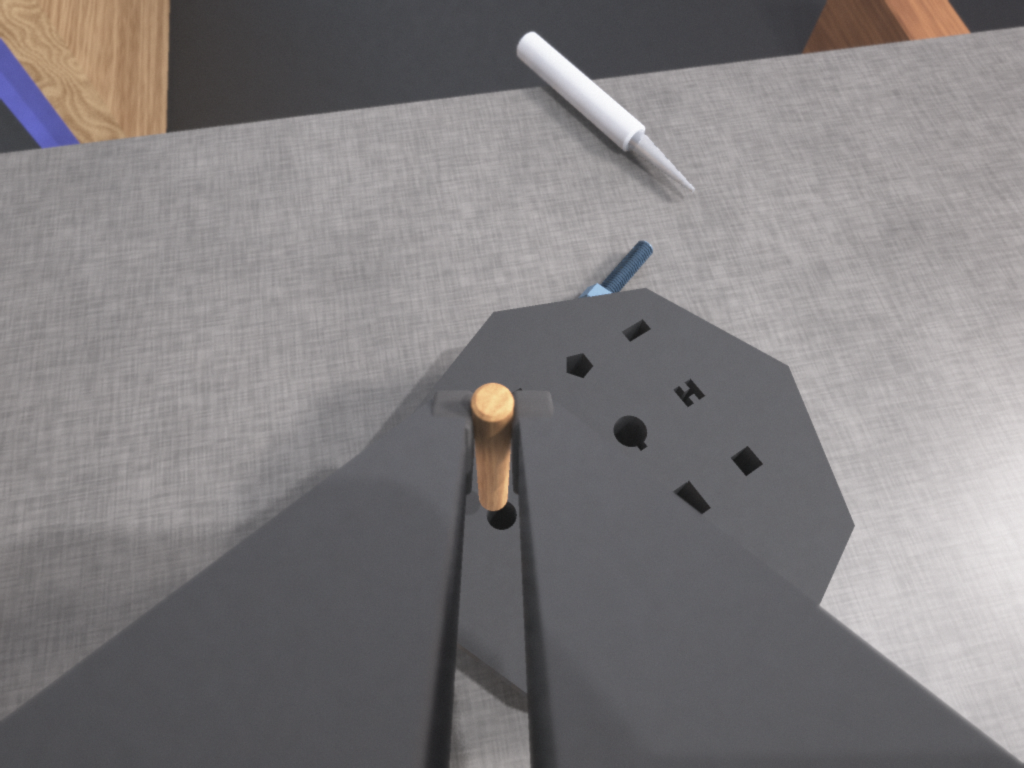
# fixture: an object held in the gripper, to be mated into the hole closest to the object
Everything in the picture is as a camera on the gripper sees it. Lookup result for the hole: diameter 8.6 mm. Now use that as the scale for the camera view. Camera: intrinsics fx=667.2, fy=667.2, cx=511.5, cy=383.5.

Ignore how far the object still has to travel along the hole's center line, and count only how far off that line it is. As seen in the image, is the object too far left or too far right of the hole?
Too far left
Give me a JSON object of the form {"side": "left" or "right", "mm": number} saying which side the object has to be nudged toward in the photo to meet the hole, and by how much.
{"side": "right", "mm": 2.4}
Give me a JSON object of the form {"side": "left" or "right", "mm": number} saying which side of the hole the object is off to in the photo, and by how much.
{"side": "left", "mm": 2.4}
